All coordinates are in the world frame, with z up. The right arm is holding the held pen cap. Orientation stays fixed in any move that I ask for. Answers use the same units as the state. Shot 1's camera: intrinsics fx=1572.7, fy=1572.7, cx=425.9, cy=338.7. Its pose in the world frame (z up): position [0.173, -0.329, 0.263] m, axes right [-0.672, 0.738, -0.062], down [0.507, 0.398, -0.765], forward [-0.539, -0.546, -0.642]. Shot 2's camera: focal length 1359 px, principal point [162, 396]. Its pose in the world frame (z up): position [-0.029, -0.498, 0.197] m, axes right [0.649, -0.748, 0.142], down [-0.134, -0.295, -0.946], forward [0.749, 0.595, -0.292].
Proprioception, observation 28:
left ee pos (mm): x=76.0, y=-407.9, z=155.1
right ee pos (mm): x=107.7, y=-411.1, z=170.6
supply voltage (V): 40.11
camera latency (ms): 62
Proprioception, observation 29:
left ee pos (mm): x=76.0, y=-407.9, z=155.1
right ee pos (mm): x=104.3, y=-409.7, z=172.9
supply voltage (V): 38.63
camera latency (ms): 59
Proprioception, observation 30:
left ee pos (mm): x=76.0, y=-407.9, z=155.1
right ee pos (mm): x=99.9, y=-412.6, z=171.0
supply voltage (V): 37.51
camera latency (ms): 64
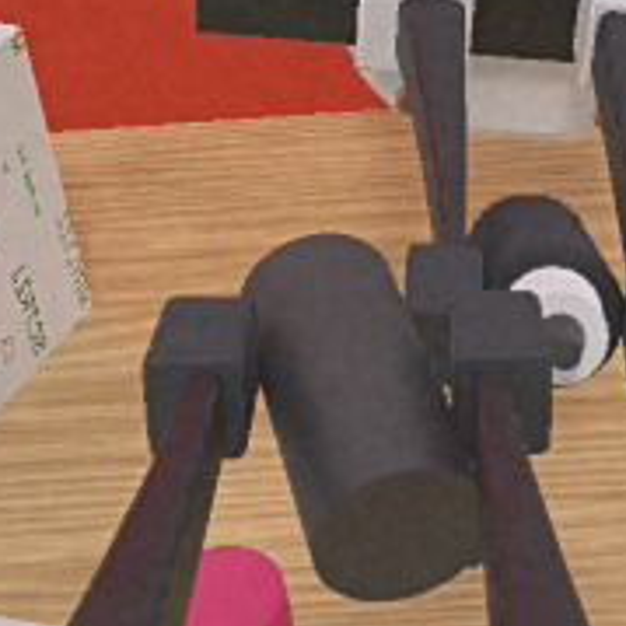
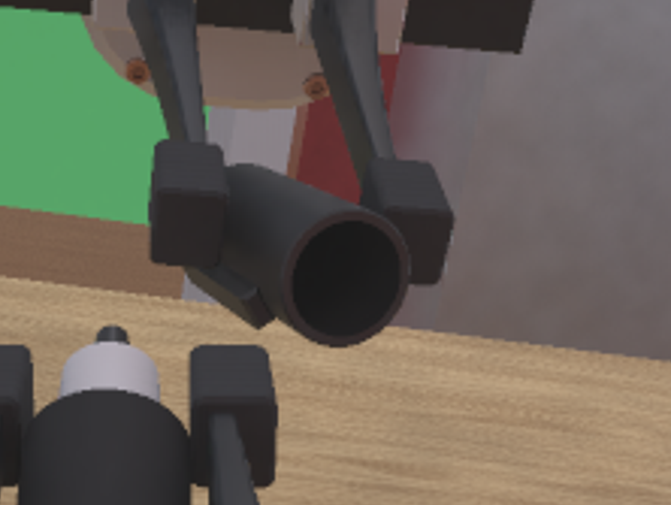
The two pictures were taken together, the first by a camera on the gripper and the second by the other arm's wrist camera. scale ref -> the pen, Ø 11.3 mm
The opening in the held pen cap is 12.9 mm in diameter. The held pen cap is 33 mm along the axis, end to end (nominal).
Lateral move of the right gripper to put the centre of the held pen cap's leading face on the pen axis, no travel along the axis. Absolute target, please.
x=85.6, y=-392.6, z=163.1
